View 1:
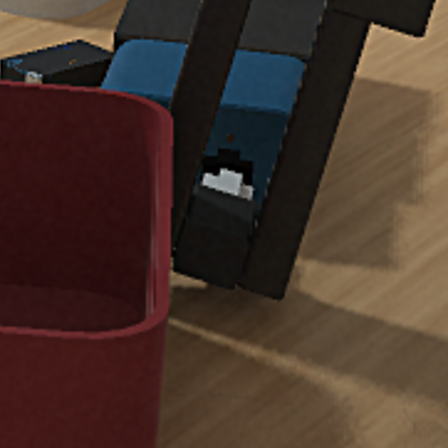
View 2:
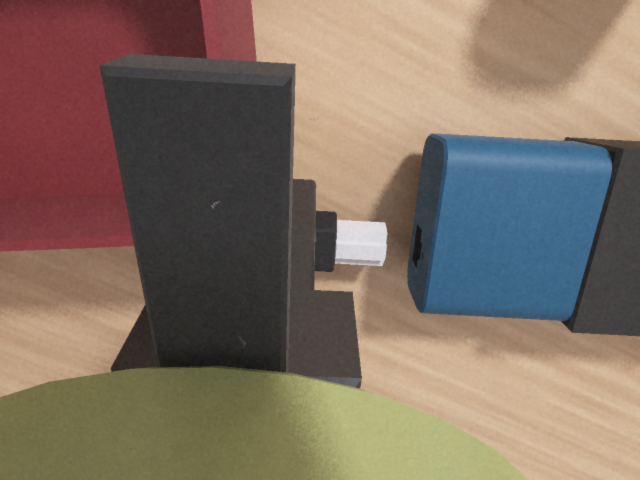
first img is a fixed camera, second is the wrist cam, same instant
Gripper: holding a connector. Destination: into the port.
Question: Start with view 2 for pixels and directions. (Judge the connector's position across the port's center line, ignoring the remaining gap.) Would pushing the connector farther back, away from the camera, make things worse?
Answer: Yes

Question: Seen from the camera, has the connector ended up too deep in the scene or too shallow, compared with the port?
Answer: Too deep

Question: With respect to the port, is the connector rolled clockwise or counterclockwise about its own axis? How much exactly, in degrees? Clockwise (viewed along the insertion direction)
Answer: 11.3° clockwise

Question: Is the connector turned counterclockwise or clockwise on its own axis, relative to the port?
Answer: clockwise

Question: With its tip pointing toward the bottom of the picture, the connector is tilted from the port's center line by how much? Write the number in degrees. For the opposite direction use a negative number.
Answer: -0.1

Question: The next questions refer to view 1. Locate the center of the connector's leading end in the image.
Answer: [225, 192]

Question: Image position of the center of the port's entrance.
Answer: [227, 172]

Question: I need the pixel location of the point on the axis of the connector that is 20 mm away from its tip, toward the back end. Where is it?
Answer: [217, 224]

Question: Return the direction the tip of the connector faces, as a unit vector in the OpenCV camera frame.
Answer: [0.11, -0.21, 0.97]

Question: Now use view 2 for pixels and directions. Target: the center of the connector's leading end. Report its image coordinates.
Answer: [384, 244]

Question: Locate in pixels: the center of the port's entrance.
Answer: [416, 245]

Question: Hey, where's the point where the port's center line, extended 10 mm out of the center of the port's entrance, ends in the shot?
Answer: [383, 244]

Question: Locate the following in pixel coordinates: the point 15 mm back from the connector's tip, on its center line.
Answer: [335, 241]

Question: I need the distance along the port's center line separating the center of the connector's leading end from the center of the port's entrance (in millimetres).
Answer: 10

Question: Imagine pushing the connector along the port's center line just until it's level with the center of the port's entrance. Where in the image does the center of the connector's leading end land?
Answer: [415, 246]

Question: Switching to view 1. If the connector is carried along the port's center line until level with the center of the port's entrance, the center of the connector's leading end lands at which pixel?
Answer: [229, 178]

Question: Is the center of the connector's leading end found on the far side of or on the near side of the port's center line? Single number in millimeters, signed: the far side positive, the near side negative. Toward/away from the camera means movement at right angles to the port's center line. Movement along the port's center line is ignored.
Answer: 1
